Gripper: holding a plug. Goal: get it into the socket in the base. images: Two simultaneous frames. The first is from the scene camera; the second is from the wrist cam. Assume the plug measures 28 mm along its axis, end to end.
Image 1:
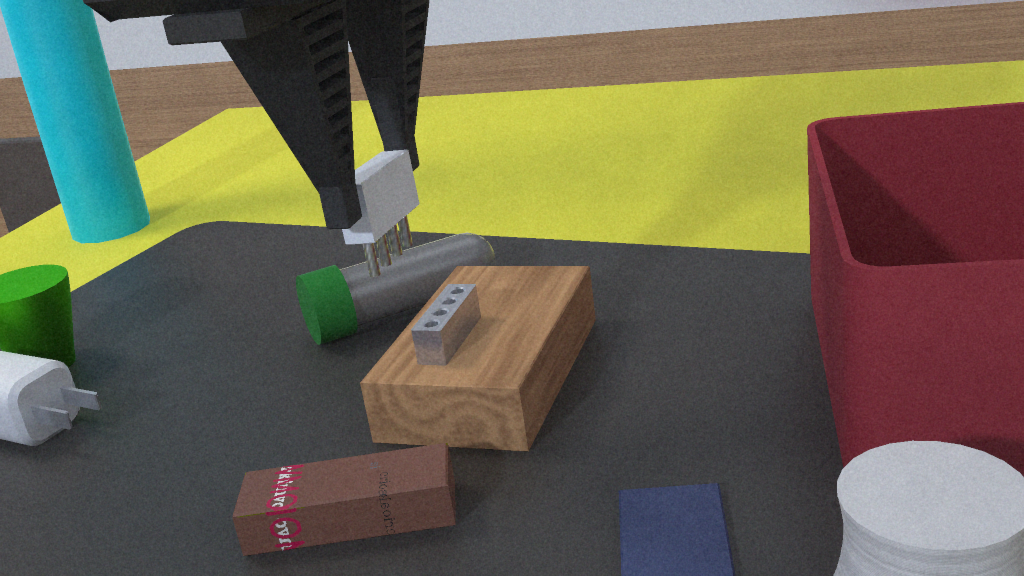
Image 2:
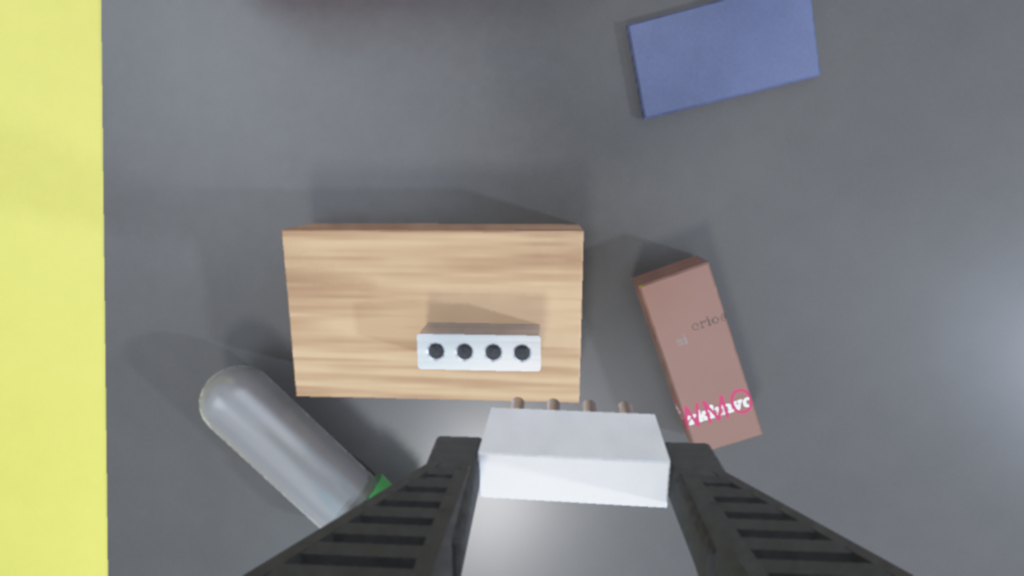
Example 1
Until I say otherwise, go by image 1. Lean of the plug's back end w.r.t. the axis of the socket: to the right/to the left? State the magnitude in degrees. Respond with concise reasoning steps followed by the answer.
Leading end at (392, 259)
20 mm back along its center line: (377, 195)
If it were straight, that would be at (379, 195)
The difference has a component of 1.9 px to the left
At about 3.5 px/mm, that's 1.9 / 3.5 = 0.5 mm
Its back end leans asin(0.5 / 20) = 1° that way, so its leading end points to the right
Answer: Left, 1°
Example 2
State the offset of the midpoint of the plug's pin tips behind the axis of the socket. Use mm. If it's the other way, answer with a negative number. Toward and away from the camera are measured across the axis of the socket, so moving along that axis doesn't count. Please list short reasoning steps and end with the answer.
Image 1: leading end at (392, 259), socket at (444, 306)
Image 2: leading end at (570, 405), socket at (478, 352)
Let g be the gap along the axis, d the offset away from image 1's camera, and s the offset to the right in image 1
s ≈ -13.2 mm
In image 1 it looks 16.2 mm out along the axis: 0.91 g + 0.41 d + 0.01 s = 16.2
In image 2 it looks 23.7 mm across the axis (right is positive): -0.69 d - 0.72 s = 23.7
Solving: g = 27.2 mm, d = -20.6 mm
Answer: -20.6
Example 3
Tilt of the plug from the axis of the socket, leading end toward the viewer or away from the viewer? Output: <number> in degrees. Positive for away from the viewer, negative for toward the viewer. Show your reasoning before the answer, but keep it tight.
If it were straight, the plug would be seen about 69° from end-on
It's seen about 72° from end-on
Its back end leans 72 - 69 = 3° away from the viewer, so its leading end points toward the viewer
Answer: -3
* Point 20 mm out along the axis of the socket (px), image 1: (434, 249)
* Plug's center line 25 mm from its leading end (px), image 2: (571, 469)
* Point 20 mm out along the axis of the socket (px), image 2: (468, 379)
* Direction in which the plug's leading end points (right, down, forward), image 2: [0.10, -0.25, 0.96]
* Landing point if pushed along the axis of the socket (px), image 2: (566, 364)
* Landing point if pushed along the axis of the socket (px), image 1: (408, 341)
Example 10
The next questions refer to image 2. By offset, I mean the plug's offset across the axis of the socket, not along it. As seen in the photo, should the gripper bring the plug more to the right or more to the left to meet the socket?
It should bring it more to the left.
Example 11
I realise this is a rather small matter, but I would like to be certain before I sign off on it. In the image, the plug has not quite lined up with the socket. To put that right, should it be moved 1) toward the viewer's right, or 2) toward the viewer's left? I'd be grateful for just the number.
2
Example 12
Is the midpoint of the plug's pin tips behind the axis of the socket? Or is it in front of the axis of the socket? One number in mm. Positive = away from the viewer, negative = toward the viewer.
0.1
